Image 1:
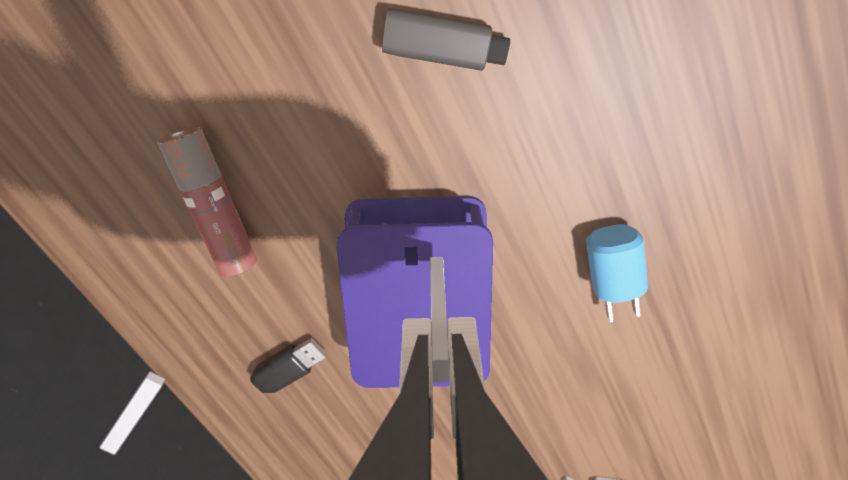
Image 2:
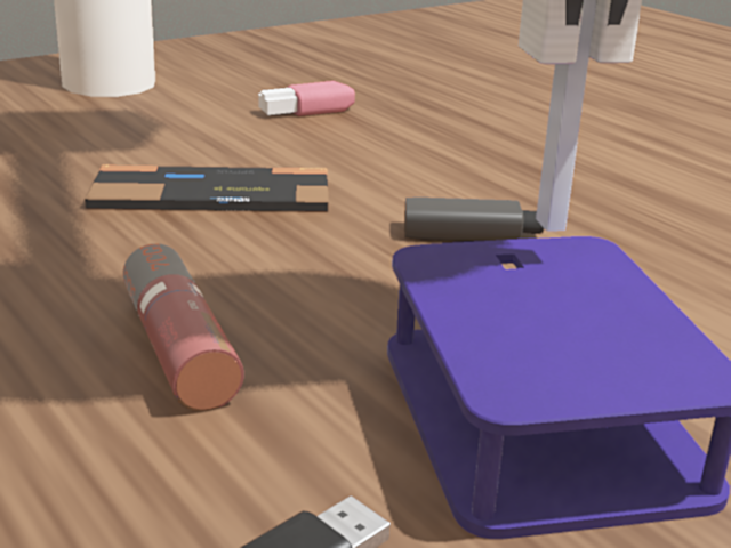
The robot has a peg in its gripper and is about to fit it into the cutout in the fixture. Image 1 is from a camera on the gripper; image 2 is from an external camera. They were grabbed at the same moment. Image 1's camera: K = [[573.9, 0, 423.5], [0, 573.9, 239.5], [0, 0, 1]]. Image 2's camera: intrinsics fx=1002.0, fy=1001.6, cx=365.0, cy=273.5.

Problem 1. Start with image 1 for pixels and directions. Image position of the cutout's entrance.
[411, 256]

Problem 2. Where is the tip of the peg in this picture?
[436, 266]

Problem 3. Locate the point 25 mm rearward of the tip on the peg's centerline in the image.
[438, 301]

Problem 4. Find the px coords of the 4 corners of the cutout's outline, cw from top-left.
[404, 246], [417, 246], [418, 265], [405, 265]

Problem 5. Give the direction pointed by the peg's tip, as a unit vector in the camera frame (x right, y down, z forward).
[0.00, -0.46, 0.89]

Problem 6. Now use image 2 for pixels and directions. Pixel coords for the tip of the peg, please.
[550, 224]

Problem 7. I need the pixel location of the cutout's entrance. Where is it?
[509, 261]

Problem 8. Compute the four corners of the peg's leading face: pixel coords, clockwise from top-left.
[535, 218], [553, 217], [565, 230], [546, 231]

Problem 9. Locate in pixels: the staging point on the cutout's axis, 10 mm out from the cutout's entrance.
[513, 227]

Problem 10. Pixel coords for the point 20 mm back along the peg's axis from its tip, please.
[559, 153]

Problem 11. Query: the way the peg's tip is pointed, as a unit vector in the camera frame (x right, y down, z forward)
[-0.04, 0.89, 0.45]

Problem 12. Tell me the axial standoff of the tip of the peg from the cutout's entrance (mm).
10.1

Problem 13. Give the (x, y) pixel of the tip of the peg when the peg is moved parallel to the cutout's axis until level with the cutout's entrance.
[545, 258]

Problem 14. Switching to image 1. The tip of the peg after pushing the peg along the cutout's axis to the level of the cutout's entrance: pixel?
[436, 254]

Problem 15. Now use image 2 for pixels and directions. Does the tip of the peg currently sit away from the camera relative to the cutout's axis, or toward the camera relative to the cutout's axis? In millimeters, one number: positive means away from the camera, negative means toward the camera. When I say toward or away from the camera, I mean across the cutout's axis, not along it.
4.5
